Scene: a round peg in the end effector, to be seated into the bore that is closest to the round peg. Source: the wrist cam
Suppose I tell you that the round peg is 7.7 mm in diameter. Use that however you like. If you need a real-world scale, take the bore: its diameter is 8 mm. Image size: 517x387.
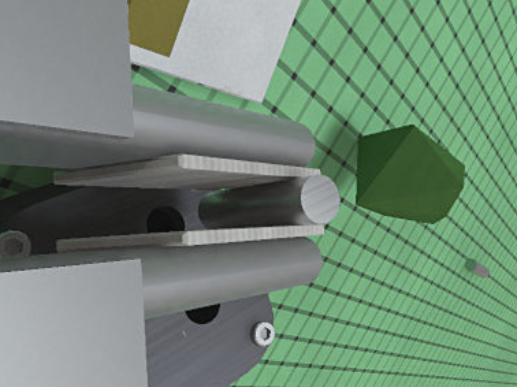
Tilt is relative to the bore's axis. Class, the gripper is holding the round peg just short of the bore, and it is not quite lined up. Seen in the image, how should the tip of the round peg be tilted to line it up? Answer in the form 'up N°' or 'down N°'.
down 6°
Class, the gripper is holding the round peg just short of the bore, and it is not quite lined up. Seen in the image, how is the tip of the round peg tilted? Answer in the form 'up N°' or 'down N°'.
up 6°
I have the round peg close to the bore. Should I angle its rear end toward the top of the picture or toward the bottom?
Top
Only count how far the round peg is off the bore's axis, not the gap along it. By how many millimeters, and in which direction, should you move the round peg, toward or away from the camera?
5.4 mm toward the camera
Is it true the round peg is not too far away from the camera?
No
